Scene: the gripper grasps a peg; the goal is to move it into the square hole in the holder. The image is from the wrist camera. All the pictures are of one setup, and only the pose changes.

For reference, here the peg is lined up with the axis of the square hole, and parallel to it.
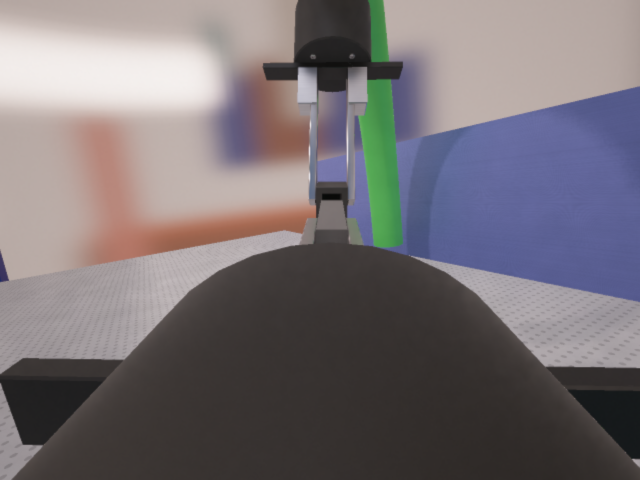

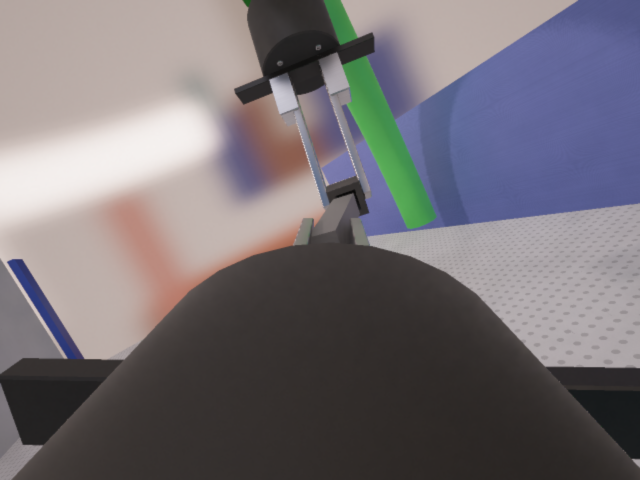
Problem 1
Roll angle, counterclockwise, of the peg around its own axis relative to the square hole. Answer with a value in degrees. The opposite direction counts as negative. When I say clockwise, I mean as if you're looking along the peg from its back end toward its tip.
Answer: 0
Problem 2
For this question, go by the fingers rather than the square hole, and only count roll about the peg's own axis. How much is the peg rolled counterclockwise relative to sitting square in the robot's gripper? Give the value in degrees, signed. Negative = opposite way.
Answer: 20
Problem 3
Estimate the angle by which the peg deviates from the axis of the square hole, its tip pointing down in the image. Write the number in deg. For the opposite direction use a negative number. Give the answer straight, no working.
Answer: -4

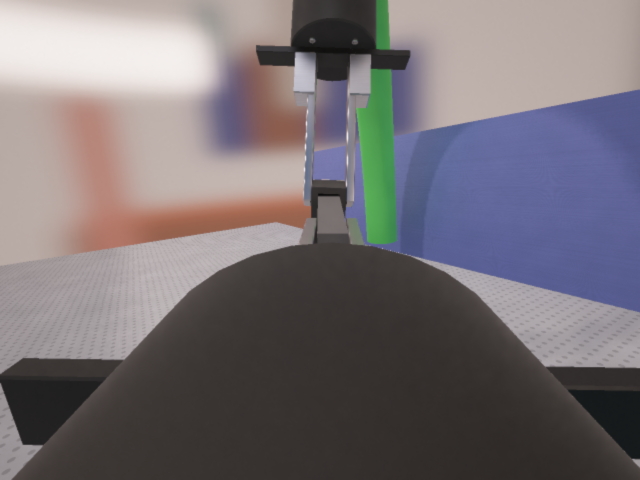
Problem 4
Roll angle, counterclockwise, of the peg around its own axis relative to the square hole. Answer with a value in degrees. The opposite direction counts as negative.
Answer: 2
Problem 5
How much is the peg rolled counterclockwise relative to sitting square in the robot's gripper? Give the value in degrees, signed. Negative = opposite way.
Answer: 0
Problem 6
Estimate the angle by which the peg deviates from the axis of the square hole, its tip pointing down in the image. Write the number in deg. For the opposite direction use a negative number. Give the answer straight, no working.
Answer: -2

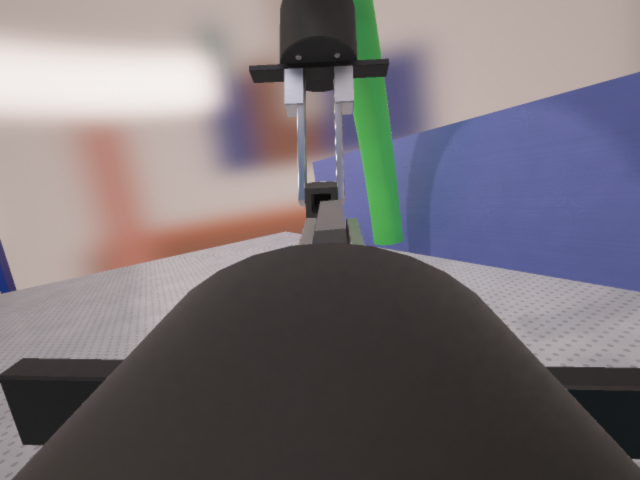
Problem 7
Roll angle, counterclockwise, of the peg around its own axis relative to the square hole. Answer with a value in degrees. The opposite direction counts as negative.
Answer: 3
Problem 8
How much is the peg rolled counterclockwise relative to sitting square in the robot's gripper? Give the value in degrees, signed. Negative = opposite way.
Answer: 6
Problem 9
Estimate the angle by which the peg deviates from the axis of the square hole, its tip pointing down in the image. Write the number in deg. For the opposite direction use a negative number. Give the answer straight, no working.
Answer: 0

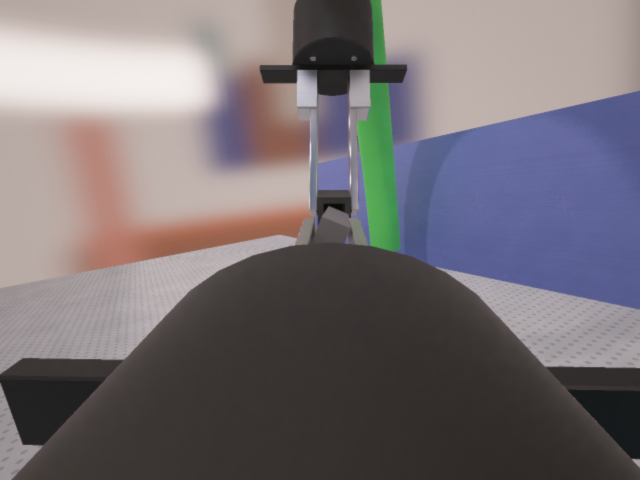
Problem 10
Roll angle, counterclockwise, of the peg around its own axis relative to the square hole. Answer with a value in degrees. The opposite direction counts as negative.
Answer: -22
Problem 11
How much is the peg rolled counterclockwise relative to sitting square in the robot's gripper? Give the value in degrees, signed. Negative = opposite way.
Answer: -22
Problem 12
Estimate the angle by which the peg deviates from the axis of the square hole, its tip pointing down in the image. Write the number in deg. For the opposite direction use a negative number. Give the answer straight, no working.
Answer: 8

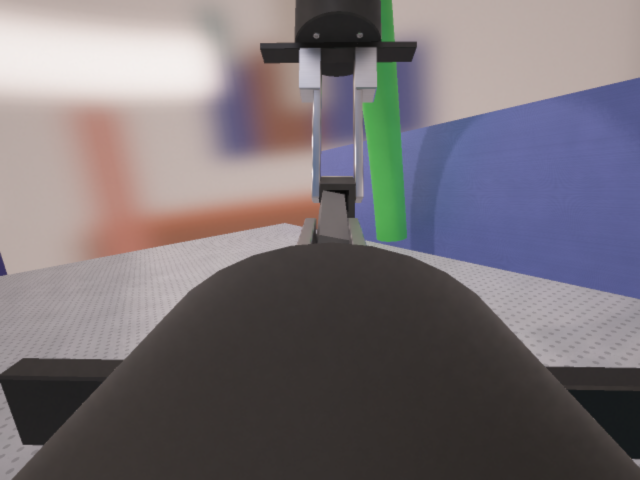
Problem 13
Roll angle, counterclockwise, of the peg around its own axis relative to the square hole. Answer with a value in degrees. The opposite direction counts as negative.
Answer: -11
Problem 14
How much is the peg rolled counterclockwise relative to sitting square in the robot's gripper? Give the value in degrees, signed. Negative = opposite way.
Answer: -11
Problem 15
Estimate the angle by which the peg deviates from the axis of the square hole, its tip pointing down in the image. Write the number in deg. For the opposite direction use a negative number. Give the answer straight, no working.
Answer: -6

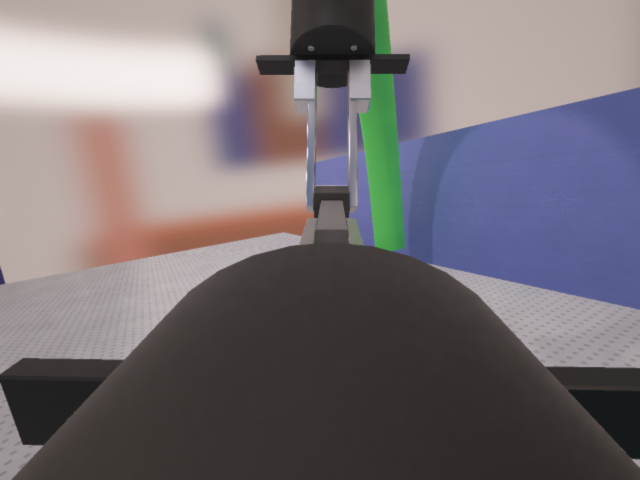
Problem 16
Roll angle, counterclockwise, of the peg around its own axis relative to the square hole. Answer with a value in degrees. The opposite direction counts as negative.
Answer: 0
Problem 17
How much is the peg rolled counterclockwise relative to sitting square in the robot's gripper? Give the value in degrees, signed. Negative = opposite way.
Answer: 0
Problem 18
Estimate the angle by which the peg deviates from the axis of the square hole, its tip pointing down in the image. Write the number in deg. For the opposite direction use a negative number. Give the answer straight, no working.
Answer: 0

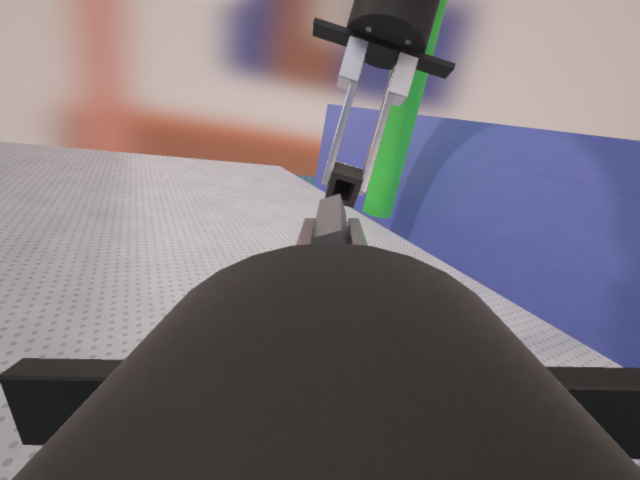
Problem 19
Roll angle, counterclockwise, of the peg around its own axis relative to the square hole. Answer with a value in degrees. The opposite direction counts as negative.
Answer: 34
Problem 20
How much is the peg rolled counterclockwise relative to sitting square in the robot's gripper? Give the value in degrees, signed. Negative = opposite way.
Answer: 17
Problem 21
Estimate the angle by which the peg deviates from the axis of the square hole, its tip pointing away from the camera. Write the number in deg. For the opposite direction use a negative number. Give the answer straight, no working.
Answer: 7
